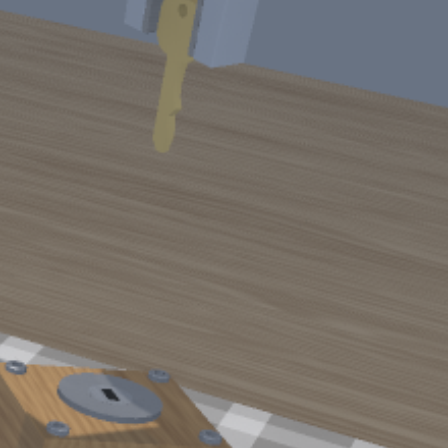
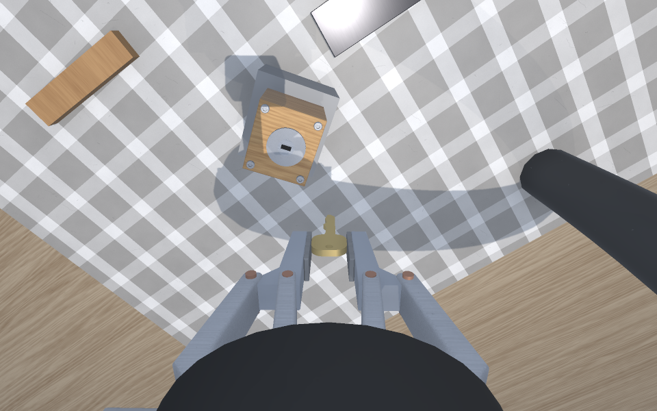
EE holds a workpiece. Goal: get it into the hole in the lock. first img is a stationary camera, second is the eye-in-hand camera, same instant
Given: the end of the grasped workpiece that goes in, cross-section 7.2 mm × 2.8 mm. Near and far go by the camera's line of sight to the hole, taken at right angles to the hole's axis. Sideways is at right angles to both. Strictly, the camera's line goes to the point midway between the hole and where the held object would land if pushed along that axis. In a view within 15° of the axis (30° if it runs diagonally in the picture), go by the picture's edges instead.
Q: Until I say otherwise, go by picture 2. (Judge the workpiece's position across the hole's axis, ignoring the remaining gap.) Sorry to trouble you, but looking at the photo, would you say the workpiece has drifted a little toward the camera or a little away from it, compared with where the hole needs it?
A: away
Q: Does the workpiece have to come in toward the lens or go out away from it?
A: in
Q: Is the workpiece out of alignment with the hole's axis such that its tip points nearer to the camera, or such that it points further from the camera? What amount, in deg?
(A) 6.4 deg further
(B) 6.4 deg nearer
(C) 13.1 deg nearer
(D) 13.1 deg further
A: A
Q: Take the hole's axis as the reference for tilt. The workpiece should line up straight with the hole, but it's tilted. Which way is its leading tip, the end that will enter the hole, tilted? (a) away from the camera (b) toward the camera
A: a
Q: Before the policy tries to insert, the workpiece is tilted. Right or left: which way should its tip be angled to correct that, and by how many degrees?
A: Left, 3.7 degrees
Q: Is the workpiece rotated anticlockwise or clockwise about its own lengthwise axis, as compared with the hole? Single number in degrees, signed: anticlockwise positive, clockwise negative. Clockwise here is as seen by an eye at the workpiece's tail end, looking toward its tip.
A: 19.2
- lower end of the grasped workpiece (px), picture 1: [162, 150]
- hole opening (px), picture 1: [110, 394]
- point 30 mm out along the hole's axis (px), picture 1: [131, 303]
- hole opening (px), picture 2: [286, 147]
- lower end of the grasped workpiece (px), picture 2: [329, 216]
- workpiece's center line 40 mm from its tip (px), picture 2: [329, 244]
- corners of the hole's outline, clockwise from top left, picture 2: [281, 144], [291, 147], [290, 151], [280, 148]
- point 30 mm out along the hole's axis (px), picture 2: [283, 160]
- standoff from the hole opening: 66.5 mm
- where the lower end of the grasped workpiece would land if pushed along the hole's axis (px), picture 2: [324, 178]
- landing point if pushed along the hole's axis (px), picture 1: [116, 347]
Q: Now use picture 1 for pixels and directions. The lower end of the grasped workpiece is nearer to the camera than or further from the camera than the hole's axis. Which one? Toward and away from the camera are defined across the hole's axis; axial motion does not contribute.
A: further
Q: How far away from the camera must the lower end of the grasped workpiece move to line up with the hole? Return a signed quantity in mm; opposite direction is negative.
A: -39.6
